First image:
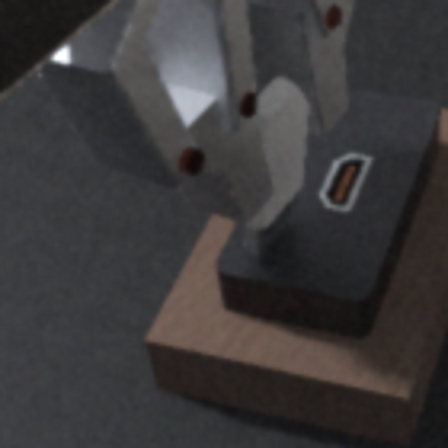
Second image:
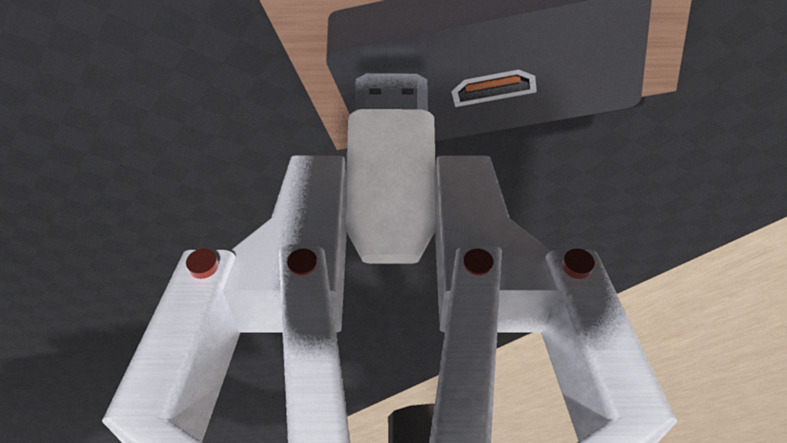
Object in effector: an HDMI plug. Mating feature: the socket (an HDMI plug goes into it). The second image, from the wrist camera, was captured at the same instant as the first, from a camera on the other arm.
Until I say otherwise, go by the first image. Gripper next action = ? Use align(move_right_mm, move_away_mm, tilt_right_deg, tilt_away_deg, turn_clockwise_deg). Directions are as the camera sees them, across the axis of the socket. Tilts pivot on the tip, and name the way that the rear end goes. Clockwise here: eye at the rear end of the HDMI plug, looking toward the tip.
align(16.4, 13.9, -6, 7, -14)
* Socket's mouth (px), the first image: (344, 181)
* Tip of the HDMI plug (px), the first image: (267, 228)
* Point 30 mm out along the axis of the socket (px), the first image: (337, 67)
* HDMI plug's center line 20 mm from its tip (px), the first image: (270, 161)
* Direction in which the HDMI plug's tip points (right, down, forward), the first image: [-0.08, 0.64, 0.76]
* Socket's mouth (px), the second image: (493, 87)
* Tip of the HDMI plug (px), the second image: (391, 79)
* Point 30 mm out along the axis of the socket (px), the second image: (510, 210)
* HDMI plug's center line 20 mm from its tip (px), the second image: (391, 170)
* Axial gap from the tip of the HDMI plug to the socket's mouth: 2 mm
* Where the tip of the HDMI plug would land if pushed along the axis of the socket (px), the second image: (391, 71)
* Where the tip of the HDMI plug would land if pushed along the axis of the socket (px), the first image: (268, 236)
